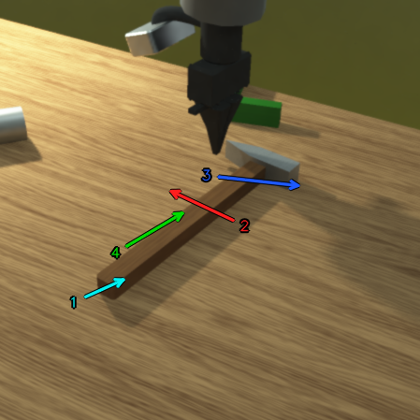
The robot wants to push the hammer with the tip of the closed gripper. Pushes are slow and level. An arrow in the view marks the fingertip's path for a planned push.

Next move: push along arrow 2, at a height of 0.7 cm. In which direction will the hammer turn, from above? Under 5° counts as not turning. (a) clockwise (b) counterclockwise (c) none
a
